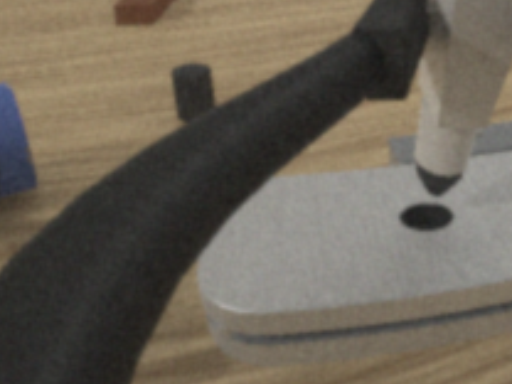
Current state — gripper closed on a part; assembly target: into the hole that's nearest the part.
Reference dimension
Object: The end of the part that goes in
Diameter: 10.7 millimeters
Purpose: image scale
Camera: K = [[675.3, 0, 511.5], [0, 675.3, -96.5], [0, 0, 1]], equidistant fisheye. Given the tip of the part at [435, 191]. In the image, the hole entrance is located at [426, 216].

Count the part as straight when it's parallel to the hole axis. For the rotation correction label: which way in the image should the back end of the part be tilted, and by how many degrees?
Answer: Left, 10°

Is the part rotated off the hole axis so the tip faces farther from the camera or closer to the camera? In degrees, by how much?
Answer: 5° farther

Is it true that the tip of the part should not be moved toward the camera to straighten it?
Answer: No
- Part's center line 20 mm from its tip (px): [449, 117]
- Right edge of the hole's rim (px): [452, 215]
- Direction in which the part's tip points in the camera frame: [-0.19, 0.97, 0.18]
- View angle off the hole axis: 57°
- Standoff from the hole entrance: 7.2 mm
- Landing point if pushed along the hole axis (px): [436, 216]
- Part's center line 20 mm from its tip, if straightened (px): [432, 112]
